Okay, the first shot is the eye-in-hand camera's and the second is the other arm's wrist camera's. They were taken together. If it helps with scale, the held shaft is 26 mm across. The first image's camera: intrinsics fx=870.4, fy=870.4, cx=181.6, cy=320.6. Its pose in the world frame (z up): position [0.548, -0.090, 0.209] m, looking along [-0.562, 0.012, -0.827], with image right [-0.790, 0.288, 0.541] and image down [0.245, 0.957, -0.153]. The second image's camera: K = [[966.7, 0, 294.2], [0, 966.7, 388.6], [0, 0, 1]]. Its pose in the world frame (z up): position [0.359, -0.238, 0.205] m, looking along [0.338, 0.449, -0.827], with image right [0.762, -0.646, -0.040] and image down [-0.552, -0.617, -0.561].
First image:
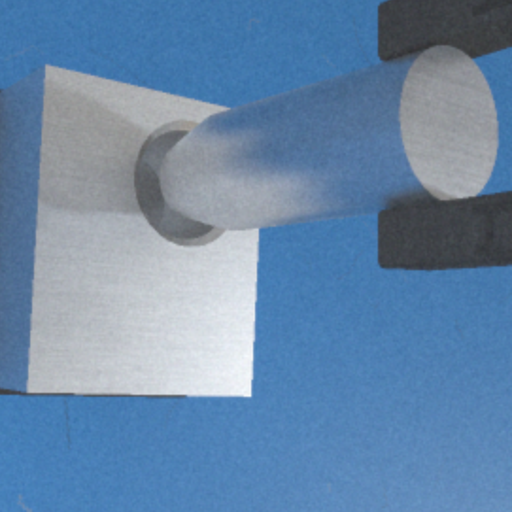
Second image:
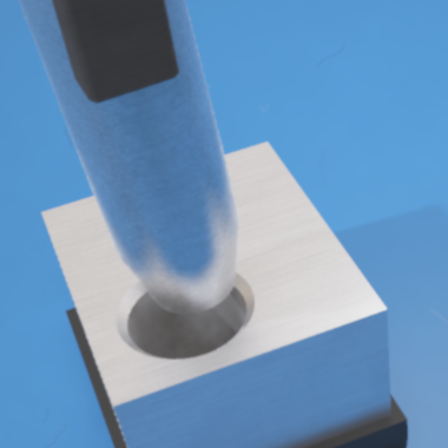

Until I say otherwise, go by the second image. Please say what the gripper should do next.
Swing the held shaft's back end 3° to the right, pivoting on its leading end. Move the held shaft 3.0 mm to the left and 0.9 mm nearer to the camera. Then guide it straight in.
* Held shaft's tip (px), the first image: (190, 180)
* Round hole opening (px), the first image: (189, 183)
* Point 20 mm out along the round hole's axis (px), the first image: (238, 171)
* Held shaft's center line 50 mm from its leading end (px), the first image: (350, 146)
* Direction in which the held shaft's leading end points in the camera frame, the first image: [-0.59, 0.00, 0.81]
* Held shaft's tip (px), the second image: (194, 284)
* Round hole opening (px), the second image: (185, 309)
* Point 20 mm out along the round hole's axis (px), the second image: (167, 236)
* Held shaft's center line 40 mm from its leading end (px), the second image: (143, 124)
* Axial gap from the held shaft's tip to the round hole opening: 5.4 mm
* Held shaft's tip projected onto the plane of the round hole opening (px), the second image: (198, 303)
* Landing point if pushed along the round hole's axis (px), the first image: (178, 183)
